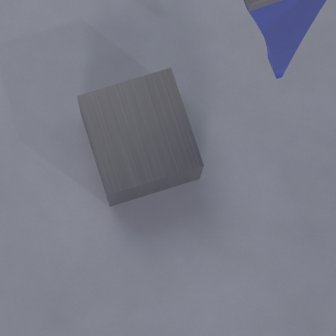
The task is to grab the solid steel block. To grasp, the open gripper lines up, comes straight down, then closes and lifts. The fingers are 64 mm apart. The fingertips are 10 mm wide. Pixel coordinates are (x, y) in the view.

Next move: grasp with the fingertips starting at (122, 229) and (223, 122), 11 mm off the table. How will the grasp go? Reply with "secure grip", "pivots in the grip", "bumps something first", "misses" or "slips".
slips
